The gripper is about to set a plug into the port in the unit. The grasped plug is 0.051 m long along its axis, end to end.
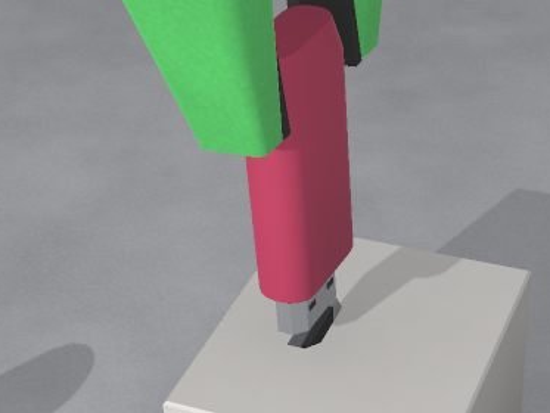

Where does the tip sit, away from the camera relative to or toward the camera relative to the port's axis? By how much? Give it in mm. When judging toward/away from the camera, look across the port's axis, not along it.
Toward, 3.0 mm
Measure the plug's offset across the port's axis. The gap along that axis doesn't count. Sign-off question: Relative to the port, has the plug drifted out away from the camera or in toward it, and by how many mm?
In toward the camera, 3.0 mm
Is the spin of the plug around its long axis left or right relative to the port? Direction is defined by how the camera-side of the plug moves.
Left
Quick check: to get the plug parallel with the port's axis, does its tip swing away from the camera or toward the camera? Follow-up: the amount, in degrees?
Toward, 0.5°
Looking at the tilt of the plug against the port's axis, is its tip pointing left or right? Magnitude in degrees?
Right, 1.2°
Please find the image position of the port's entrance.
(317, 321)
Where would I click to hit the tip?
(310, 310)
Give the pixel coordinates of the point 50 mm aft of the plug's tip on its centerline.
(289, 37)
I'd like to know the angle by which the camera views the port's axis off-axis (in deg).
51.1°
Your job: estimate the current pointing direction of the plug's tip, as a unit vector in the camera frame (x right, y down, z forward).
[0.08, 0.78, 0.63]
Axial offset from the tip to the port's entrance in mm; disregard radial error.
4.7 mm
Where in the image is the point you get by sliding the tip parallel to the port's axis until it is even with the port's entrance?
(311, 333)
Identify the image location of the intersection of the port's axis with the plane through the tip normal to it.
(316, 299)
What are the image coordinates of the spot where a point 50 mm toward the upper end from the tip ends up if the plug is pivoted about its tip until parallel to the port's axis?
(296, 35)
